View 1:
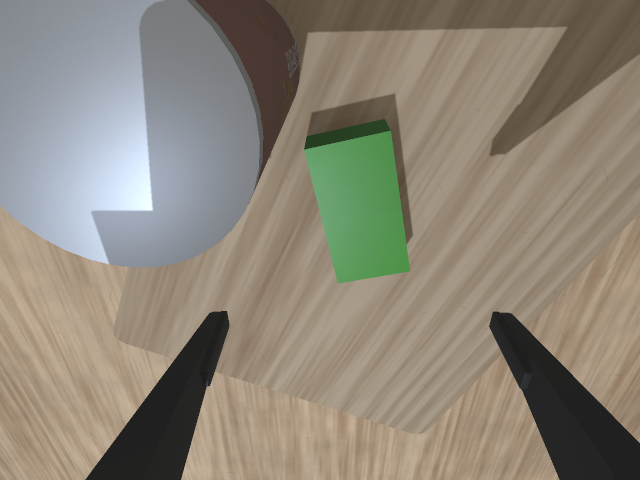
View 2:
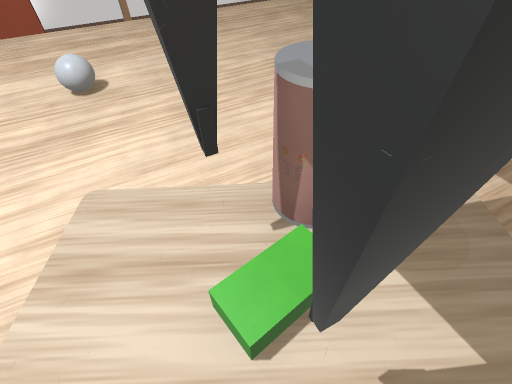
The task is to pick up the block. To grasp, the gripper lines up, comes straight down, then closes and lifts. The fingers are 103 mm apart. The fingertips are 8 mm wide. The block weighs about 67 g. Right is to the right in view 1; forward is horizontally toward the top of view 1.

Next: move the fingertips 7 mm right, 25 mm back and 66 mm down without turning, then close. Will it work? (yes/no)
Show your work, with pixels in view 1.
Open fingertips: (272, 273) and (452, 273)
Their height above the table: 18 mm
Way in: clear.
The fingers overlap it by 5 mm from their tips.
They only catch its edge, so the first finger pushes it aside.
Answer: no

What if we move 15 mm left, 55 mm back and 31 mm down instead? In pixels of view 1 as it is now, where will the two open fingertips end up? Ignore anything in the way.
(225, 356) and (417, 357)

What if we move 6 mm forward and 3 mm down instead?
(228, 300) and (490, 300)

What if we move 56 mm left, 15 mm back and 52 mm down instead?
(150, 271) and (343, 271)

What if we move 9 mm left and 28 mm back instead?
(214, 365) and (453, 367)

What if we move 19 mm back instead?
(234, 352) and (480, 354)

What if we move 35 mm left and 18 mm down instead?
(160, 288) and (394, 288)

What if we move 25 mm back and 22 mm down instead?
(245, 327) and (462, 327)

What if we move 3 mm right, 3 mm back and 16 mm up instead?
(226, 355) and (511, 356)
